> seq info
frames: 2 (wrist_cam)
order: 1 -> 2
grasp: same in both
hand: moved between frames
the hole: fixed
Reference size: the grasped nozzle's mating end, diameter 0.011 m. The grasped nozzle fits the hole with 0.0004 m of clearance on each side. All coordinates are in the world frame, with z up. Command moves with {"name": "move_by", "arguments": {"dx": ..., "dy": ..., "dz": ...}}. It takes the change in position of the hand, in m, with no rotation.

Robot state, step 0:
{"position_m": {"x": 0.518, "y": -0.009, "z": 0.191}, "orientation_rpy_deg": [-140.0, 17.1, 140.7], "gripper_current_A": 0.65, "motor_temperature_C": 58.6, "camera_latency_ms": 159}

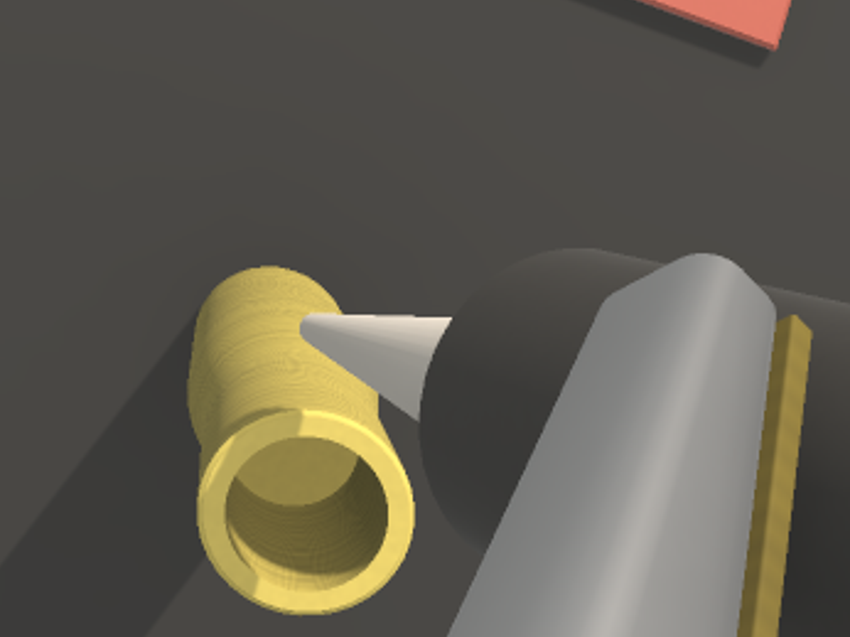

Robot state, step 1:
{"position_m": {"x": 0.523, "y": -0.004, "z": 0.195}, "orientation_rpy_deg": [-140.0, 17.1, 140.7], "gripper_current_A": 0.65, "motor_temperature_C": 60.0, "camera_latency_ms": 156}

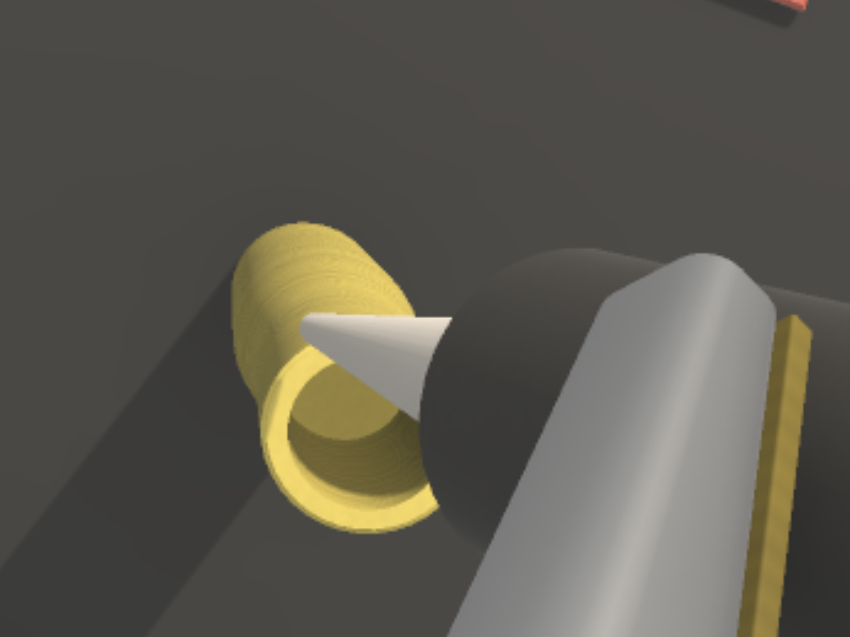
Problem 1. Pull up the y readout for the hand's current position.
-0.004
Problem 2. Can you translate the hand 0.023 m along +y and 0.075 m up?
{"name": "move_by", "arguments": {"dx": 0.000, "dy": 0.023, "dz": 0.075}}
